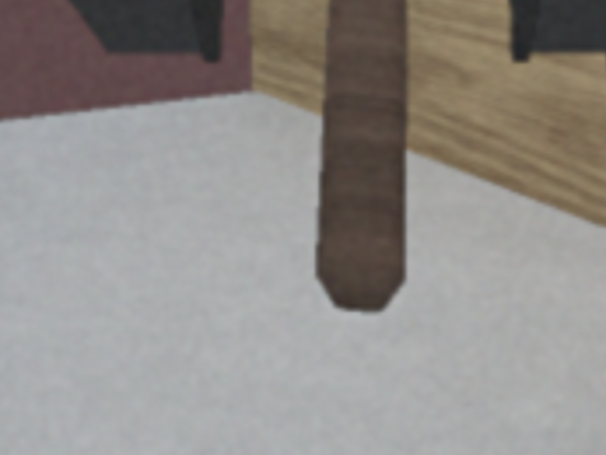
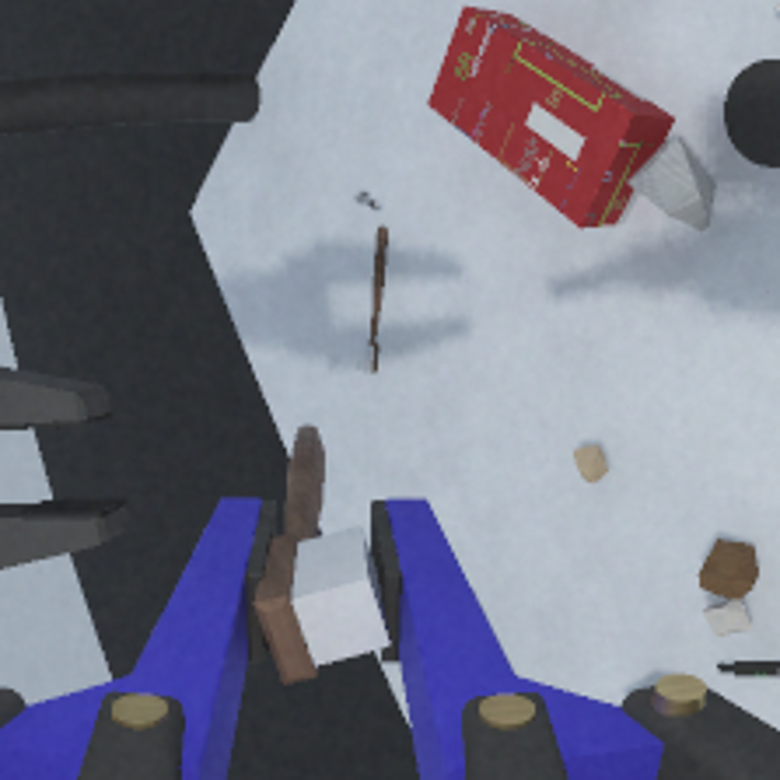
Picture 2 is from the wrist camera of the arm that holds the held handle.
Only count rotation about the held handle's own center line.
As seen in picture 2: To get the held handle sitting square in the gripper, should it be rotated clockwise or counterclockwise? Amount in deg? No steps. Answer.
17° clockwise
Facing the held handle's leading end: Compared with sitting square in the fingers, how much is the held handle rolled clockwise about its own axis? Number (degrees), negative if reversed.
17
